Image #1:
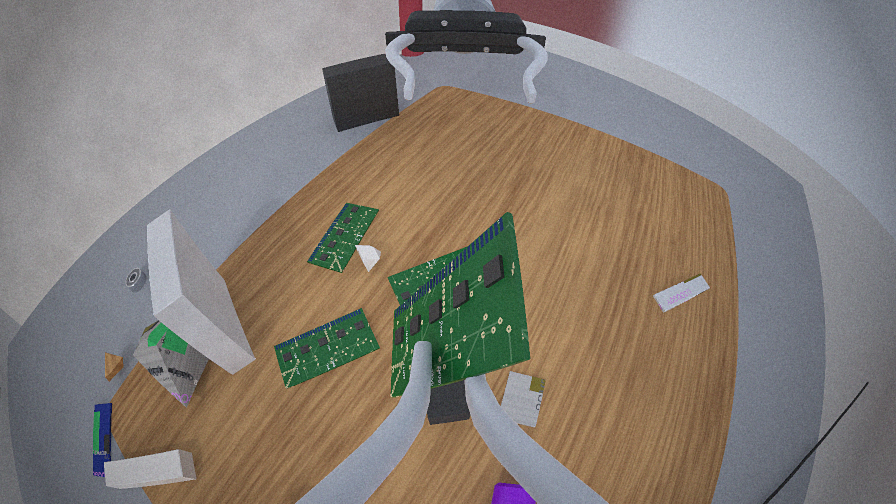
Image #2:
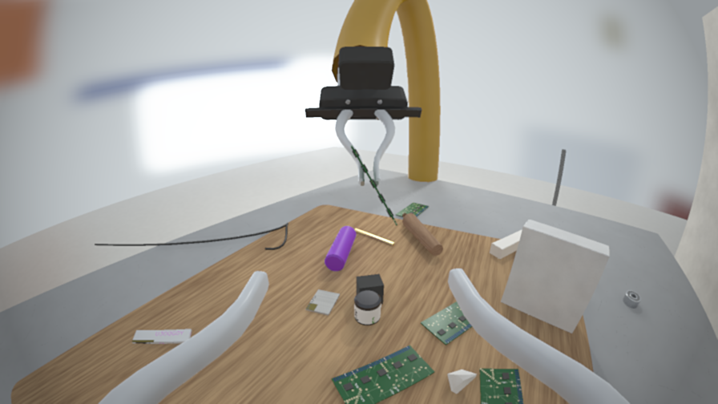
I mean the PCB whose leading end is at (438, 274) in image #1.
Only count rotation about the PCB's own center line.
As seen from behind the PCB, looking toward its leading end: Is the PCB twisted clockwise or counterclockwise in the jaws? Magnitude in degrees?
29.3 deg clockwise
